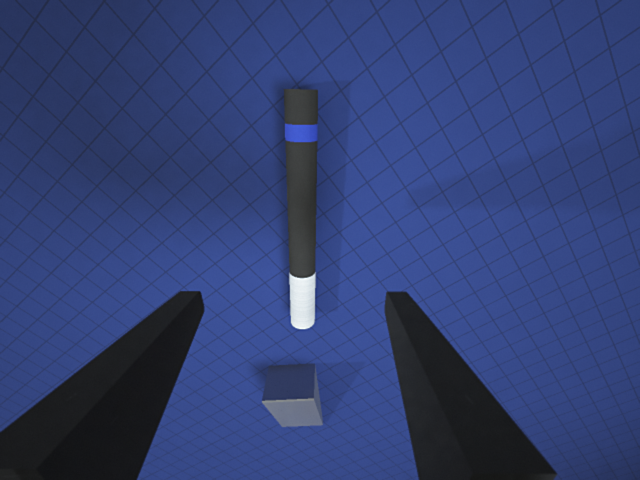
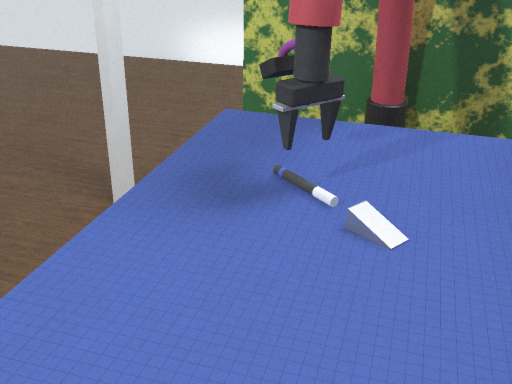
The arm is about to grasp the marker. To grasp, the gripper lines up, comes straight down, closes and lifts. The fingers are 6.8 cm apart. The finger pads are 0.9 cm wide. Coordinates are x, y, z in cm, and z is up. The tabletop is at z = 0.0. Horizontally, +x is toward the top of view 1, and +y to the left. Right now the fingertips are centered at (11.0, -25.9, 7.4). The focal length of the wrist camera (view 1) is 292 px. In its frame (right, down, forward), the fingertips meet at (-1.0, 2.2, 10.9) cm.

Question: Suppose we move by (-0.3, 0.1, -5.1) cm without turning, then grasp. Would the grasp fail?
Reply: Yes.

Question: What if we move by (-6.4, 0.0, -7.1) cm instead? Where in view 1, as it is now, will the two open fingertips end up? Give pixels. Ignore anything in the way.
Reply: (257, 309) and (356, 309)

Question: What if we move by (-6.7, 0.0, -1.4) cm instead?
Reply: (236, 385) and (366, 385)

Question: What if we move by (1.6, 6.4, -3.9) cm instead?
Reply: (90, 218) and (235, 218)

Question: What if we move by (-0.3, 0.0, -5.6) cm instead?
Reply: (241, 240) and (365, 240)
